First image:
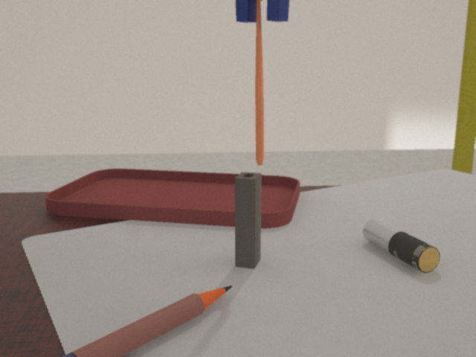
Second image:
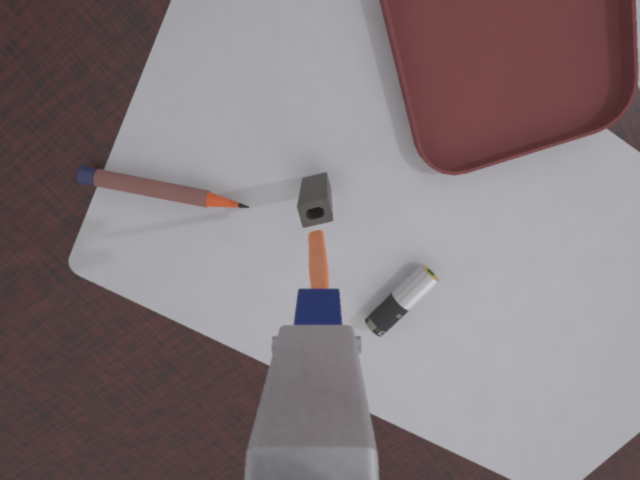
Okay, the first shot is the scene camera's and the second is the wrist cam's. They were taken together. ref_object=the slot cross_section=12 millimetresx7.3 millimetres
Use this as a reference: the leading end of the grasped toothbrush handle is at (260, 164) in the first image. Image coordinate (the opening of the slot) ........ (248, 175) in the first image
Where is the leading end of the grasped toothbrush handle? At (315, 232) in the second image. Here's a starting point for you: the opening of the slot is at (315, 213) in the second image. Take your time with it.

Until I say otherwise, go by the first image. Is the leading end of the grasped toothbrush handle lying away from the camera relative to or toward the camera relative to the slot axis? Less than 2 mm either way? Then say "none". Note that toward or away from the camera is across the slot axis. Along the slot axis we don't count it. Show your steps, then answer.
The first image: leading end at (260, 164), slot at (248, 175)
The second image: leading end at (315, 232), slot at (315, 213)
Let g be the gap along the axis, d the offset away from the first image's camera, and s the offset to the right in the first image
s ≈ 8.7 mm
In the first image it looks 8.0 mm out along the axis: 0.97 g + 0.24 d = 8.0
In the second image it looks 1.1 mm across the axis (right is positive): 0.85 d + 0.52 s = 1.1
Solving: g = 9.2 mm, d = -4.0 mm
Final answer: Toward

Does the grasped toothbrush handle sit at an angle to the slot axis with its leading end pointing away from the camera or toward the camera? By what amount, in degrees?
3° toward

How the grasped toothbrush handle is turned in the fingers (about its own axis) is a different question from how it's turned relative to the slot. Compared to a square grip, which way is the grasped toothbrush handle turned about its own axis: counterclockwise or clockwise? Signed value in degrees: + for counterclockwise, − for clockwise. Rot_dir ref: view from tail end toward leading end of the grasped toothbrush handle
+14

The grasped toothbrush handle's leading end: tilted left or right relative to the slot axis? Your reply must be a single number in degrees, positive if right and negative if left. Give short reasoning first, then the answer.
Leading end at (260, 164)
50 mm back along its center line: (259, 96)
If it were straight, that would be at (260, 96)
The difference has a component of 1.2 px left
At about 1.39 px/mm, that's 1.2 / 1.39 = 0.9 mm
Its tail end leans asin(0.9 / 50) = 1° that way, so its leading end points right
Final answer: +1

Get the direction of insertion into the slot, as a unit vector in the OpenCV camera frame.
[0.00, 0.97, 0.23]

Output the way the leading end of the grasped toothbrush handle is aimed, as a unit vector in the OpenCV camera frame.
[0.01, 0.98, 0.18]

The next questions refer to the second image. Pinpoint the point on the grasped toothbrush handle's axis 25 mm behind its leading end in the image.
(317, 247)

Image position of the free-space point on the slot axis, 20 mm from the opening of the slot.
(314, 224)

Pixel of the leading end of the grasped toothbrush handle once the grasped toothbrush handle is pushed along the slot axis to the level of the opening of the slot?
(316, 227)

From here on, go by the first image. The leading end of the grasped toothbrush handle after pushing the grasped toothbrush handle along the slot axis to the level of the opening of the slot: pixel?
(260, 176)

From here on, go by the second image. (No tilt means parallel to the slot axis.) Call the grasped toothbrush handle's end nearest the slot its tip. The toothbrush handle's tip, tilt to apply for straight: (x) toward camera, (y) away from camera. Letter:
x
